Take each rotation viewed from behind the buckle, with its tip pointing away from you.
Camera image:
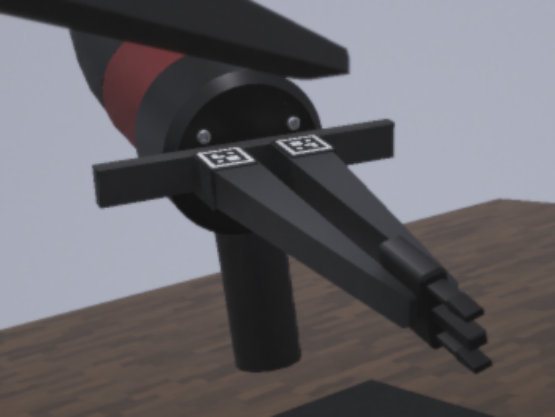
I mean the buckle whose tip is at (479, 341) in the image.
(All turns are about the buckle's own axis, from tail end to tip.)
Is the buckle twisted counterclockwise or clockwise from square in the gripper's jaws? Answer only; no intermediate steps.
clockwise
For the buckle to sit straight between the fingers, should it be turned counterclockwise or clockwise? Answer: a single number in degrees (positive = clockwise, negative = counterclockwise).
-13
